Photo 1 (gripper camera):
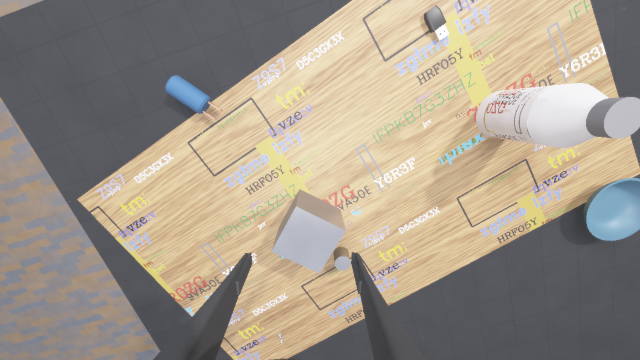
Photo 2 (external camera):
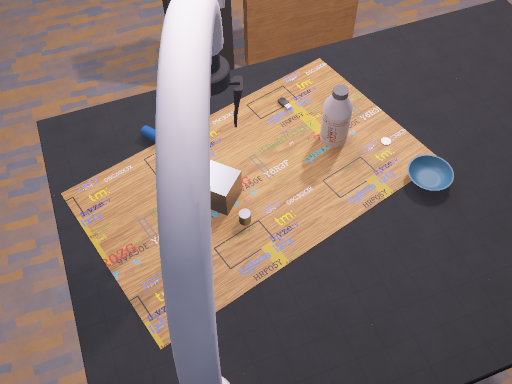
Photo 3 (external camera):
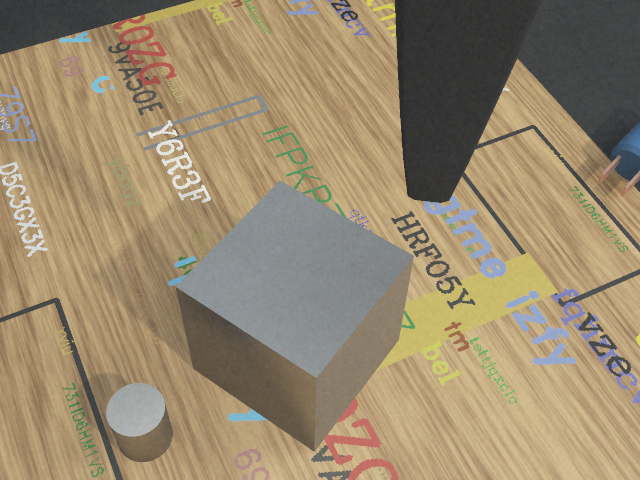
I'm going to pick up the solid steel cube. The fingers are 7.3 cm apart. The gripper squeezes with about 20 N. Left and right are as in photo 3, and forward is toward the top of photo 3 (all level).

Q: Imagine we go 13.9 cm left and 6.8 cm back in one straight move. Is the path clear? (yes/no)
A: yes
